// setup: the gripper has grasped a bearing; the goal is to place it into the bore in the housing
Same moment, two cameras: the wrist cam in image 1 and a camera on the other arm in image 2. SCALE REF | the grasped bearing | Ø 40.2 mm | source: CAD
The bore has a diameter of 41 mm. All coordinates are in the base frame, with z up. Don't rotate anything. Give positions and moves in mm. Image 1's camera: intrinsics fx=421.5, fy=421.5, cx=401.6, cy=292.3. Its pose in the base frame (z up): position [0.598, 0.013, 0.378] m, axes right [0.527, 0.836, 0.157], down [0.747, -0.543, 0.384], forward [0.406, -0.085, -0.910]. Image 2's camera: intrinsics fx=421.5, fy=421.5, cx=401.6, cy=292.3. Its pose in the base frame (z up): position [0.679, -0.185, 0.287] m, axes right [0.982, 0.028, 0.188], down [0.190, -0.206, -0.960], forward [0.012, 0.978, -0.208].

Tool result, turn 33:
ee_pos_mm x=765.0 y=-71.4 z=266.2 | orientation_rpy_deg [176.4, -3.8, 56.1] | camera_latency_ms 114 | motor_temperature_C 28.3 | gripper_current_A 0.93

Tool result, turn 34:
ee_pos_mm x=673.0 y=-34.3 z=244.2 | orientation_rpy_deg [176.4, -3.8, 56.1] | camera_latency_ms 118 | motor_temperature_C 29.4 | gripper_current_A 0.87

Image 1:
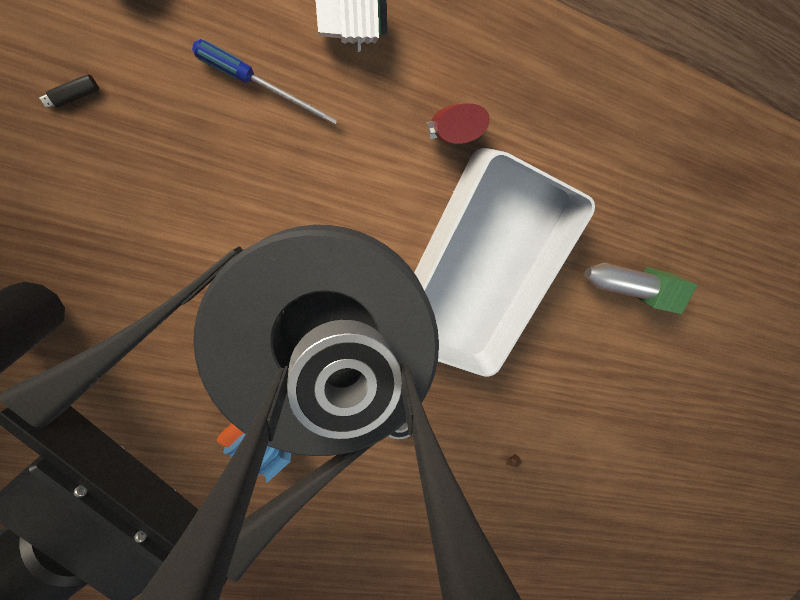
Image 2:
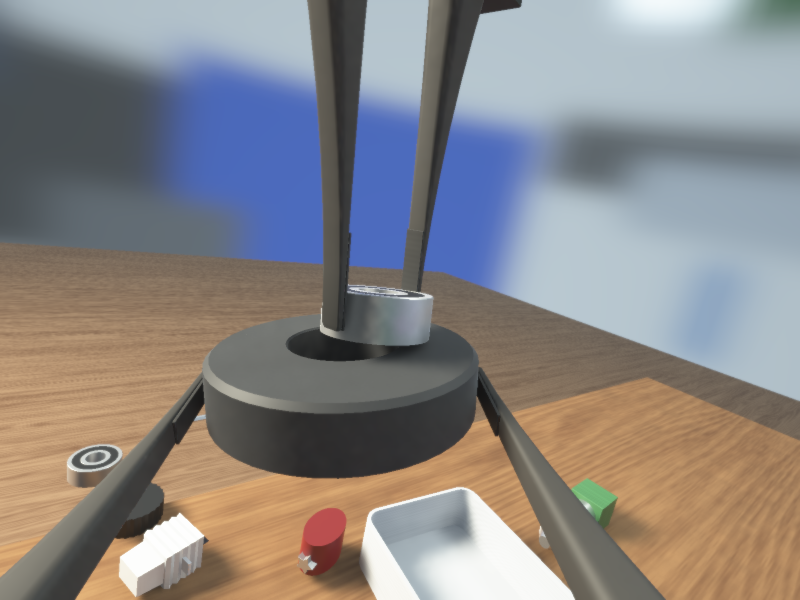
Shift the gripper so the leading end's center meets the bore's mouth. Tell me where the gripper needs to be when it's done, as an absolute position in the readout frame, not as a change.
x=662.4 y=-34.2 z=239.1
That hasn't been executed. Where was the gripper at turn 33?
x=765.0 y=-71.4 z=266.2
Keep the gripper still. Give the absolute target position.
x=673.0 y=-34.3 z=244.2
